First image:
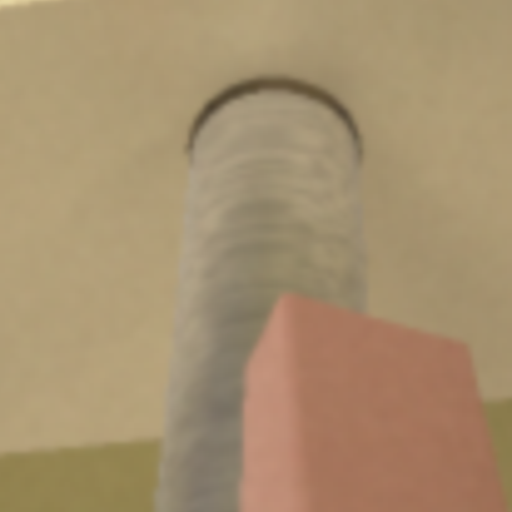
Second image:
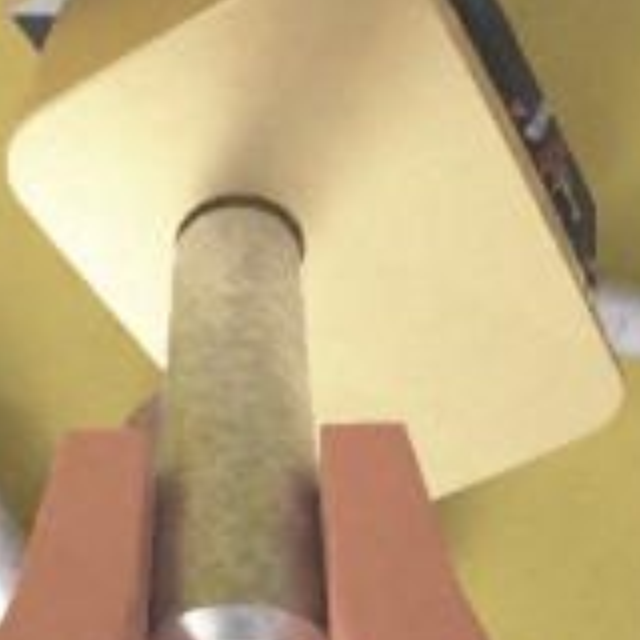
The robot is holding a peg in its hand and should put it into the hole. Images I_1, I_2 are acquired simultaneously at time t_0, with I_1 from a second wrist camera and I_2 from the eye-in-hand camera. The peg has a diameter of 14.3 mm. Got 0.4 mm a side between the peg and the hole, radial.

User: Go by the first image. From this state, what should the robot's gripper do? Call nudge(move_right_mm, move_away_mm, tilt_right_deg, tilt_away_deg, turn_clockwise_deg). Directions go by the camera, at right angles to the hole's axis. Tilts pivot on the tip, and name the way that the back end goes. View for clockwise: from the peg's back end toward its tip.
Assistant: nudge(-0.1, 0.3, 0, 0, 0)
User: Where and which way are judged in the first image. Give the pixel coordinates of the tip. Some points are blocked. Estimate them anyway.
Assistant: [275, 150]
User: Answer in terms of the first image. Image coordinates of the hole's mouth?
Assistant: [274, 152]
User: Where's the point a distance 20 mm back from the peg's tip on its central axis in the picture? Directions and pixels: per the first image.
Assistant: [272, 298]
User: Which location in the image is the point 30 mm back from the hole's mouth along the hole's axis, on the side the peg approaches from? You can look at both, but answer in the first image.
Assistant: [268, 388]
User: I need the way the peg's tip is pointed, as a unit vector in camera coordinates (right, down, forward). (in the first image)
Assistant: [-0.03, -0.59, 0.81]
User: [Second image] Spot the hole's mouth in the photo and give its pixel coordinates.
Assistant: [239, 249]
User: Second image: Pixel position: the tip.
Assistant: [236, 250]
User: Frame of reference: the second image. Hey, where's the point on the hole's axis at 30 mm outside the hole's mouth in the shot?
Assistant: [238, 433]
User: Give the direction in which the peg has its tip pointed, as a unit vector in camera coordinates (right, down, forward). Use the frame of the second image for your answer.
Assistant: [-0.03, -0.59, 0.81]
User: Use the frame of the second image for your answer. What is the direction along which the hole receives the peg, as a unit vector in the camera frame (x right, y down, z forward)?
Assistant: [-0.03, -0.59, 0.80]
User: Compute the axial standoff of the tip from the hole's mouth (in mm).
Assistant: 0.2 mm
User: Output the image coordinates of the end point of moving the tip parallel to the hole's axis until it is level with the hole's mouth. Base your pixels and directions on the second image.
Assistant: [236, 249]
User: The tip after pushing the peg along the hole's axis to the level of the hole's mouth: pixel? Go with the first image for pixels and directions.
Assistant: [275, 149]
